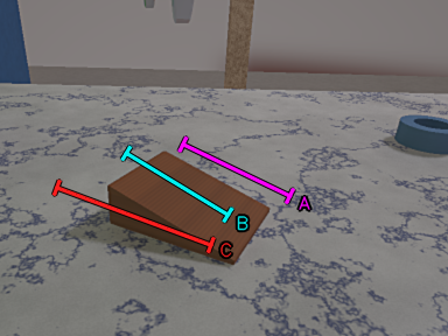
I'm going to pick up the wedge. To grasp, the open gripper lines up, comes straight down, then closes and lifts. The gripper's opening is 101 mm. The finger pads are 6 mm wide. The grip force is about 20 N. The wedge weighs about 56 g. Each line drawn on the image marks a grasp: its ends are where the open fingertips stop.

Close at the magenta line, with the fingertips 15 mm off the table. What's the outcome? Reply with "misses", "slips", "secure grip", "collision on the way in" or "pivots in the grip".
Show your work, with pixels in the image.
Open fingertips: (183, 144) and (289, 195)
Way in: clear.
Between the pads: nothing. They close 17 mm to the side of it.
Answer: misses
